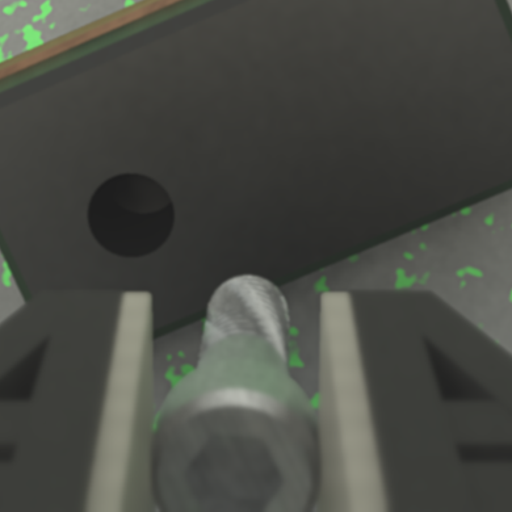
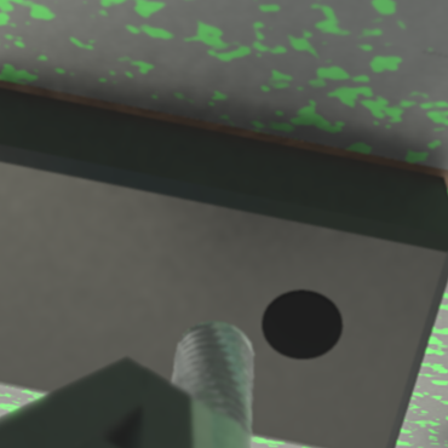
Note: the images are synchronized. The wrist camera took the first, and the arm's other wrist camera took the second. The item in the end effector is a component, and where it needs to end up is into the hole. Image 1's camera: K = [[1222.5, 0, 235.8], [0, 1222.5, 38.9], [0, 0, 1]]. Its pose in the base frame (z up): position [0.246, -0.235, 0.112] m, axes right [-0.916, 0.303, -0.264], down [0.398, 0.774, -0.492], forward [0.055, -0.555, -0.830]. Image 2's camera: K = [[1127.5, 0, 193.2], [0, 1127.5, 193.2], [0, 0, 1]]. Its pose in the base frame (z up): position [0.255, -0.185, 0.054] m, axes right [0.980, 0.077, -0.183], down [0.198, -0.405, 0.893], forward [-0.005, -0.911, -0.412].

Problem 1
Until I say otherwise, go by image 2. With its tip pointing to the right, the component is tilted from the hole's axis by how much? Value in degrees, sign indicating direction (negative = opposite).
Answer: -2

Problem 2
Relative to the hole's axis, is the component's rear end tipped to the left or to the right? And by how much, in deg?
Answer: right, 2°

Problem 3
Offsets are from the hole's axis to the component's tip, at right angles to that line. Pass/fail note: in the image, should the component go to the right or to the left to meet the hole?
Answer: To the right

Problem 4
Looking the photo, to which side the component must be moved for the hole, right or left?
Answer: Right

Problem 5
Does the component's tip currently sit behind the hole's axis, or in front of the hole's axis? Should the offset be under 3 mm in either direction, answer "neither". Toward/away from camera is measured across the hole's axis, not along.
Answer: in front

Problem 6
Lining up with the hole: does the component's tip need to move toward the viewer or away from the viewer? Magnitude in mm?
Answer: away, 7.3 mm
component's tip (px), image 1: [248, 313]
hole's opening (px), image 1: [131, 215]
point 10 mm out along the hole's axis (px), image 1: [120, 251]
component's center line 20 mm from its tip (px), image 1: [237, 438]
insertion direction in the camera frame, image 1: [0.00, -0.14, 0.99]
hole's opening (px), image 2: [302, 325]
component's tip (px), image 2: [214, 352]
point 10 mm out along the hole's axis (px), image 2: [302, 385]
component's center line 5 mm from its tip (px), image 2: [212, 390]
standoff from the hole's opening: 17.3 mm
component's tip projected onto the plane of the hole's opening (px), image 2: [228, 250]
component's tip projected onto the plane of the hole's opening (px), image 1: [246, 241]
